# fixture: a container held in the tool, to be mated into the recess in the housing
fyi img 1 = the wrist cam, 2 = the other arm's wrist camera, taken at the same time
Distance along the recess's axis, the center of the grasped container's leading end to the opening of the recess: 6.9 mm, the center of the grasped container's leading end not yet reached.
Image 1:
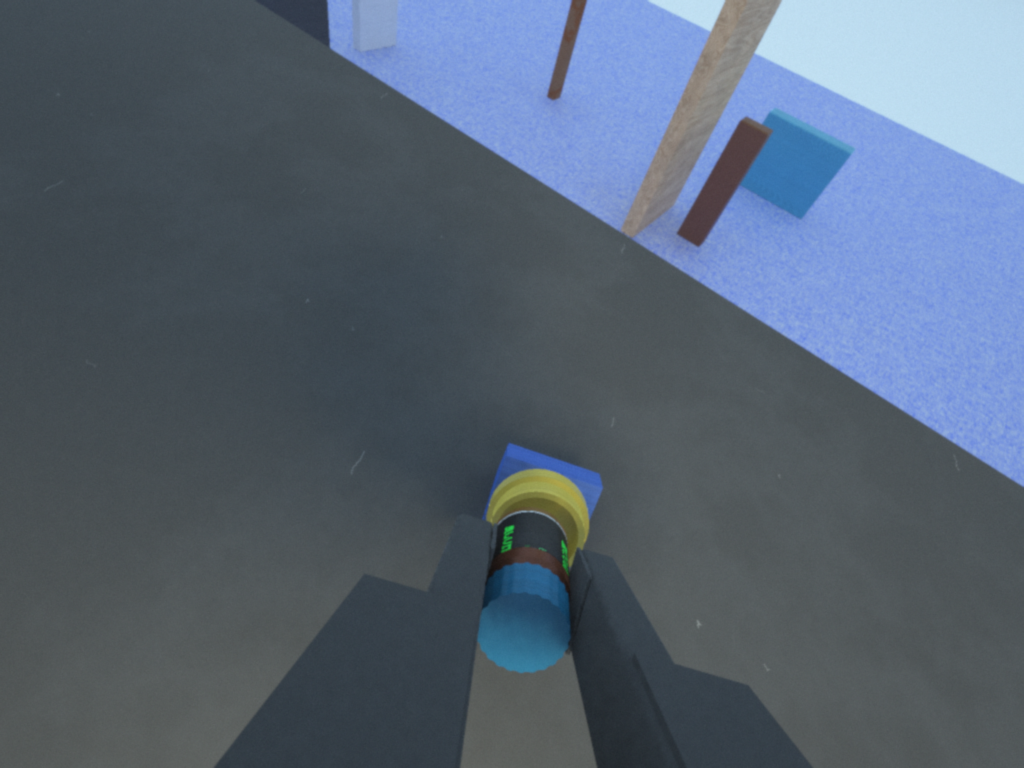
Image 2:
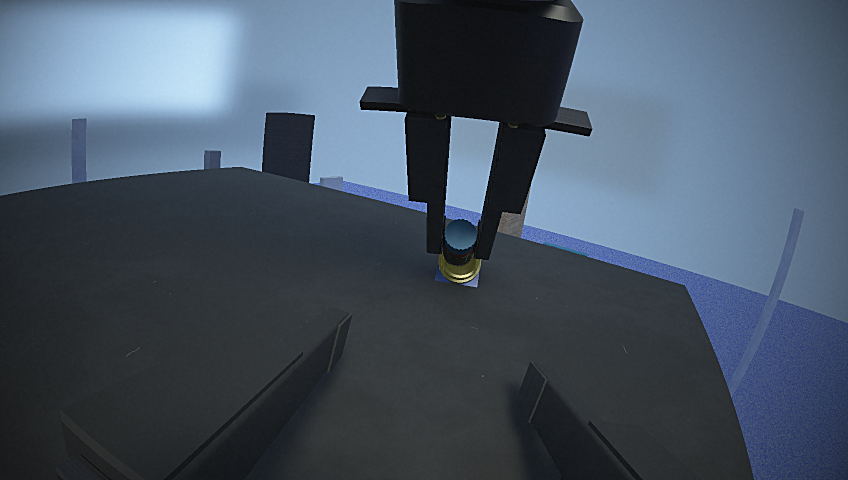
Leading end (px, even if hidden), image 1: (529,537)
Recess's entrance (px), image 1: (536,535)
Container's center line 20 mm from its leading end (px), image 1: (526,575)
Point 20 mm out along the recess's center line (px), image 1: (535,570)
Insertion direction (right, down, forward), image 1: [0.07, -0.24, 0.97]
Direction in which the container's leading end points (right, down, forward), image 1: [0.07, -0.24, 0.97]
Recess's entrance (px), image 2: (460,258)
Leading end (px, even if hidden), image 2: (457,253)
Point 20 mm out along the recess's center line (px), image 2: (462,251)
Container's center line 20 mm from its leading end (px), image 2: (459,244)
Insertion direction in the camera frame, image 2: [0.03, 0.35, 0.94]
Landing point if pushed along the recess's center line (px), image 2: (457,255)
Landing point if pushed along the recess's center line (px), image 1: (530,526)
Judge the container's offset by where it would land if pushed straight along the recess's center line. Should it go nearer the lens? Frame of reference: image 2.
Yes
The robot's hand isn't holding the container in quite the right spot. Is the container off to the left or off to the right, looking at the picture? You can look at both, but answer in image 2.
It's off to the left.
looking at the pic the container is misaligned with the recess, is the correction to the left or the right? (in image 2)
to the right
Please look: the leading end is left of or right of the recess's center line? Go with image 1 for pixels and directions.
Left
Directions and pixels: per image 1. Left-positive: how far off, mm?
2.4 mm
